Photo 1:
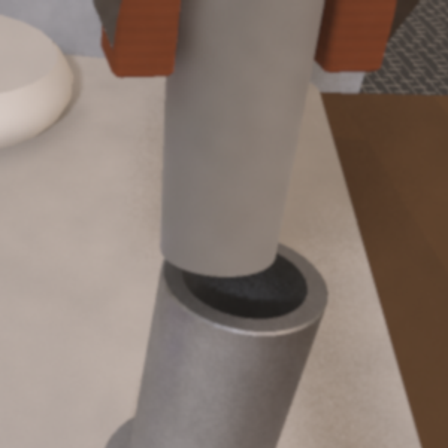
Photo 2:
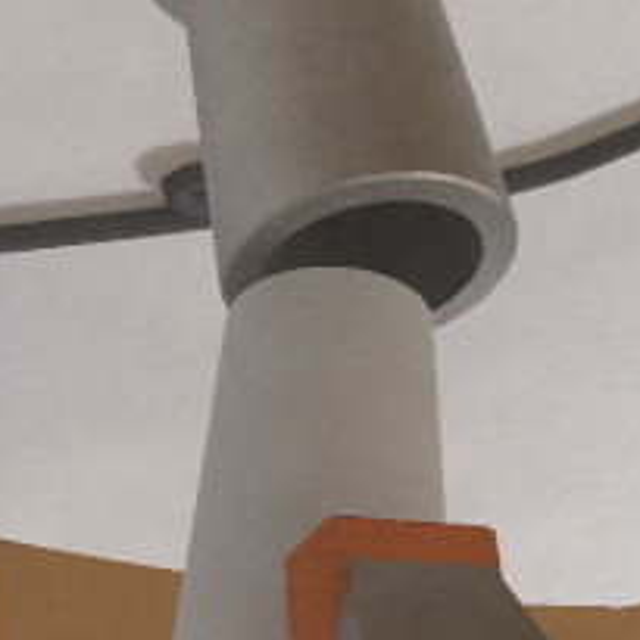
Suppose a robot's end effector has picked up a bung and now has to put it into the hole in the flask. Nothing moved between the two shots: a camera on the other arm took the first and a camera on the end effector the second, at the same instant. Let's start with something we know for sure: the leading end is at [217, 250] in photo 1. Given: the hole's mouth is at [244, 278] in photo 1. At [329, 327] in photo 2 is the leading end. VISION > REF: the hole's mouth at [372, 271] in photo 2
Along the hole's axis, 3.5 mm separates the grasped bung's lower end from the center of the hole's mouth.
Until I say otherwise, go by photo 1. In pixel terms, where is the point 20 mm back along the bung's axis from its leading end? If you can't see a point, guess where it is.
[231, 126]
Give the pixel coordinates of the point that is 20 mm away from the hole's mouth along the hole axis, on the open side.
[273, 168]
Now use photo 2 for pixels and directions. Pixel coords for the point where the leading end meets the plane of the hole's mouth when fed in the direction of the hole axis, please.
[323, 297]
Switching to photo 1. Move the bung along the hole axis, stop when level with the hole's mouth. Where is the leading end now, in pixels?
[213, 268]
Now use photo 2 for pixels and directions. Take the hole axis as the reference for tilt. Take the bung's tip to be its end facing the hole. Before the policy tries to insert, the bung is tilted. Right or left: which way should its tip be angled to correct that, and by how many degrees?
Left, 10 degrees
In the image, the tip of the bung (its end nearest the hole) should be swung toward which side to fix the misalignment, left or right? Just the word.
left
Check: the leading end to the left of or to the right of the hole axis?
left
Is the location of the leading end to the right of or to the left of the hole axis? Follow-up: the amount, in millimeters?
5 mm left
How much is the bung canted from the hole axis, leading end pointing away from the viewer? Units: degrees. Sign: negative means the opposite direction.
3
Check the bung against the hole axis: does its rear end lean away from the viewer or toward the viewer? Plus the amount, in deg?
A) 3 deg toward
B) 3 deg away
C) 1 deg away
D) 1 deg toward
A
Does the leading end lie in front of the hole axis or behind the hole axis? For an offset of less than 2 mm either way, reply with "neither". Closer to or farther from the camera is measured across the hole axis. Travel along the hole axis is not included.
behind
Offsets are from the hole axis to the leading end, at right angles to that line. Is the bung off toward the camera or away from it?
away
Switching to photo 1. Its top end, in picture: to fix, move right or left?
right
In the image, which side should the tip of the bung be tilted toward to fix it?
Left
